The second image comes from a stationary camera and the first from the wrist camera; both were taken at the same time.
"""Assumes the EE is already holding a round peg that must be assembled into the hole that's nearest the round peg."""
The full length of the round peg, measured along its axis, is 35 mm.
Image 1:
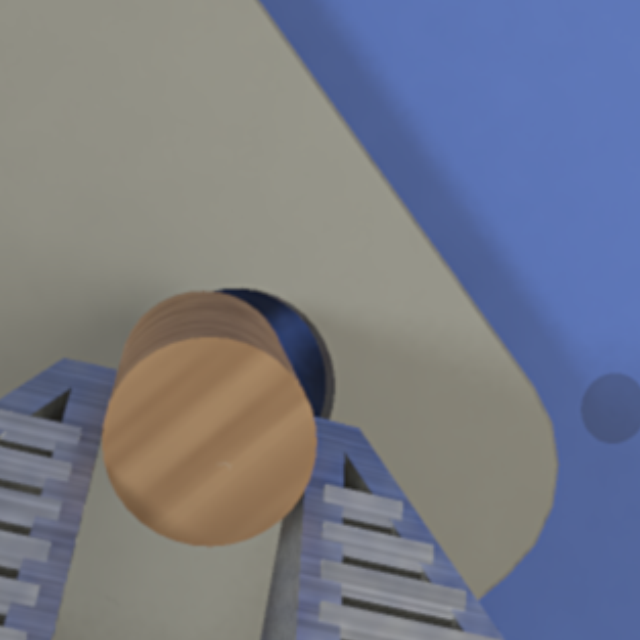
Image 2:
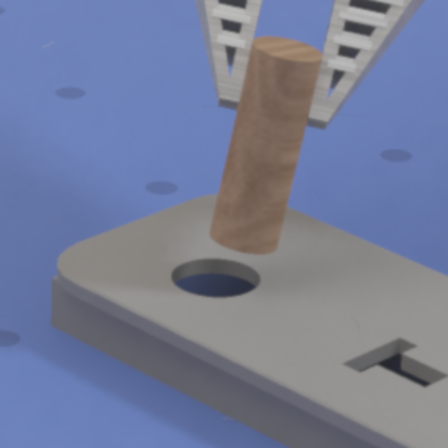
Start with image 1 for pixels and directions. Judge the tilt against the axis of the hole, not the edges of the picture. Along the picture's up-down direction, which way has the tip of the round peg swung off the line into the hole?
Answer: Upward
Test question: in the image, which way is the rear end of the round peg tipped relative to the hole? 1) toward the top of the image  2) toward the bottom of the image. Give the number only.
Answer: 2
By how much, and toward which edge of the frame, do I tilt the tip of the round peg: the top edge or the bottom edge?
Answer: 2.4° toward the bottom edge
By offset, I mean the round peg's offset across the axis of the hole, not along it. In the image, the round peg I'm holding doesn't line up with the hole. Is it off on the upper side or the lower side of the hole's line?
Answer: upper
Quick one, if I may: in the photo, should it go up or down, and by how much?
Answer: Down, 1.9 mm
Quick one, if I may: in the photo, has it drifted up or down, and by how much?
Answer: Up, 1.9 mm
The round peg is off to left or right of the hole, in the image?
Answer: Left
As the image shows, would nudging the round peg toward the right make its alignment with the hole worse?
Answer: No
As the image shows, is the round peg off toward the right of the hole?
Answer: No
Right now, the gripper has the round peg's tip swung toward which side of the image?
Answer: Right
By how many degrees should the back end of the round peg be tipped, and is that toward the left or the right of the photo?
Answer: 9.9°, toward the right.
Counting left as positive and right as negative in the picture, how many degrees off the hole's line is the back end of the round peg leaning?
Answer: 9.9°
